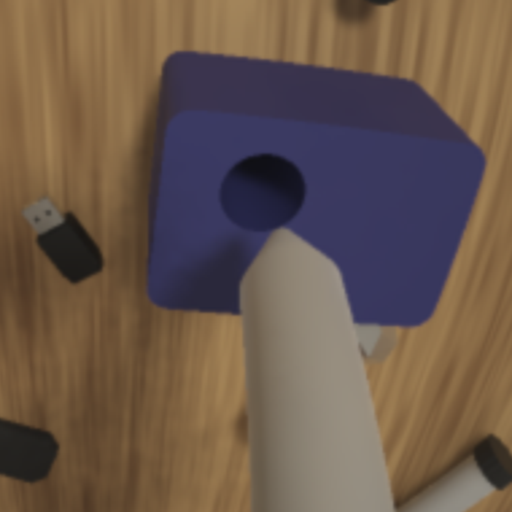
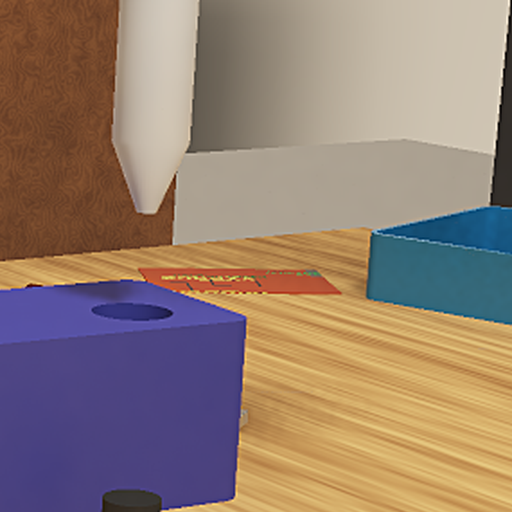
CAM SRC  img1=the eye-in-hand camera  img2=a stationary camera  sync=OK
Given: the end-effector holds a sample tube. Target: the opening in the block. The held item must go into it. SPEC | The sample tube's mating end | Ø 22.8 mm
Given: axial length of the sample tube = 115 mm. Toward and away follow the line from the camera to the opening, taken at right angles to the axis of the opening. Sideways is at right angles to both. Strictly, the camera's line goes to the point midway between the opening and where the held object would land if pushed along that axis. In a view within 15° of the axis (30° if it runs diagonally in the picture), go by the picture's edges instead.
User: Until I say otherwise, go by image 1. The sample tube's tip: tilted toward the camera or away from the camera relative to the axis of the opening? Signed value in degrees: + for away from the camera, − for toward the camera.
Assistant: -1

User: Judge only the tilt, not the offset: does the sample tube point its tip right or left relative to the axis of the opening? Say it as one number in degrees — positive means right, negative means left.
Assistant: 3

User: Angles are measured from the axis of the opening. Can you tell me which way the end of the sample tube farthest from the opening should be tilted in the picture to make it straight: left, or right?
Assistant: Right

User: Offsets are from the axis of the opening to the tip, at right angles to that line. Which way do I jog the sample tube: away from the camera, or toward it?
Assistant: away

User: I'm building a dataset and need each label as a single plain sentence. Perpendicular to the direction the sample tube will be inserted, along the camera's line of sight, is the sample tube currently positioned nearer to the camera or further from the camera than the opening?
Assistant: It is positioned nearer to the camera.

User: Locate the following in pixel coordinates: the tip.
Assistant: x=281, y=238

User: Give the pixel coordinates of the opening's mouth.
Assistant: x=263, y=193

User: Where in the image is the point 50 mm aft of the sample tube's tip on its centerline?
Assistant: x=306, y=389

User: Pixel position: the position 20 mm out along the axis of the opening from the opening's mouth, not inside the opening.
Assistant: x=273, y=230

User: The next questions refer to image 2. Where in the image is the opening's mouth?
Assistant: x=132, y=311

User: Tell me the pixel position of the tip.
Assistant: x=146, y=212

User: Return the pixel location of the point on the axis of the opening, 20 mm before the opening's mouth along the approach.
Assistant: x=135, y=245

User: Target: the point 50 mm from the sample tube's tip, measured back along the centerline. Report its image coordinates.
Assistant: x=157, y=38

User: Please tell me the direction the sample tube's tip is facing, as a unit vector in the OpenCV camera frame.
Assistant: [-0.04, 0.97, 0.24]

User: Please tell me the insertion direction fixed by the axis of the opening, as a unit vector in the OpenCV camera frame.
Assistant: [-0.02, 0.96, 0.29]

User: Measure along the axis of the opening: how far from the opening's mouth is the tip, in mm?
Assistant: 30.6 mm

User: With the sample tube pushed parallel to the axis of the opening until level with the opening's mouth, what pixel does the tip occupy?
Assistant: x=141, y=314

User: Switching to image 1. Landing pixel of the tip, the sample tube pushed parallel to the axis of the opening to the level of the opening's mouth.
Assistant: x=264, y=180

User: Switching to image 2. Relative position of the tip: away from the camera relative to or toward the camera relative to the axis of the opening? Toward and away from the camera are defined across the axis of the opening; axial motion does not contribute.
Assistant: Toward

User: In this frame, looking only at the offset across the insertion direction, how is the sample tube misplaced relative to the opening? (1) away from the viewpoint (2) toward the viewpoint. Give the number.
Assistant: 2
